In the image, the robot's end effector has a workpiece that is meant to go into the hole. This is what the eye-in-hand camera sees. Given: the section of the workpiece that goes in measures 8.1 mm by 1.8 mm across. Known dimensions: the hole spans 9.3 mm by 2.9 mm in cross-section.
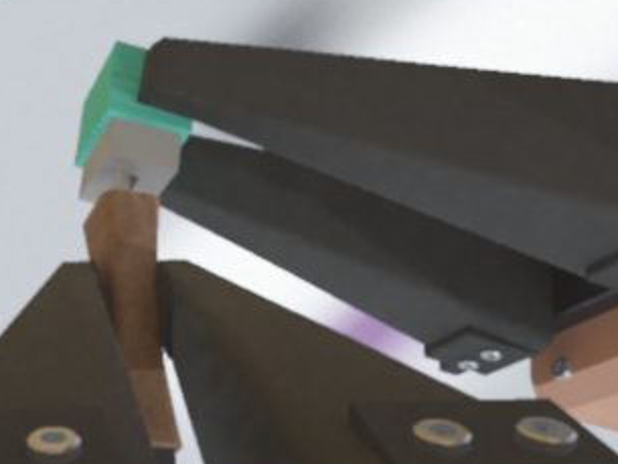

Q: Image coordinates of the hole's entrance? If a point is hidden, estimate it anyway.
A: [126, 185]
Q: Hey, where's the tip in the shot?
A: [118, 181]
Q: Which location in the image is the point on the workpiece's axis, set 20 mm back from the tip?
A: [124, 276]
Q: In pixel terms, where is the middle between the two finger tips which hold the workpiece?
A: [124, 289]
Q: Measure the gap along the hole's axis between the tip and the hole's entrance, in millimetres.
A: 1.3
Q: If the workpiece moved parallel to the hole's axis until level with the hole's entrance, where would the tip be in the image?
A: [118, 176]
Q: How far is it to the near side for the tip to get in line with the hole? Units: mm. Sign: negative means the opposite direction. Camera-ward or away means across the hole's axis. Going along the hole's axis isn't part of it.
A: -3.4
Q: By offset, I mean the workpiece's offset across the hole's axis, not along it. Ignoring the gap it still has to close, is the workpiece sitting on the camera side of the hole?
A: Yes
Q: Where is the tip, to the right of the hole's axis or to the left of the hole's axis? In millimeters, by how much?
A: 1.6 mm left
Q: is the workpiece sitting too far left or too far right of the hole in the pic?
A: too far left
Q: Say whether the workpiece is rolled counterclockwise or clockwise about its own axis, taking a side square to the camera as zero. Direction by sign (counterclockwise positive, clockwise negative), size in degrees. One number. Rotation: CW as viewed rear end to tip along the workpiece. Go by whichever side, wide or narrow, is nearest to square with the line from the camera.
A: -21.0
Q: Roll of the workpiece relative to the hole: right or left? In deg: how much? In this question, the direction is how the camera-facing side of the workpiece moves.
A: 1.0° right
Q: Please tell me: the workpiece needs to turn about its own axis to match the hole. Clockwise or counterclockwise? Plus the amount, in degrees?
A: 1.0° counterclockwise
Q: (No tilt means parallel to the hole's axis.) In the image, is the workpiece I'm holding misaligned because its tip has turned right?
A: No
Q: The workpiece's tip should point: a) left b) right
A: b
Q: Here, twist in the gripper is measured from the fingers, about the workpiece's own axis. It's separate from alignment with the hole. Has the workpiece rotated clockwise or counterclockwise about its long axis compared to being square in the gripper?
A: clockwise
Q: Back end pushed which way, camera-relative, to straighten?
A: Away from the camera.
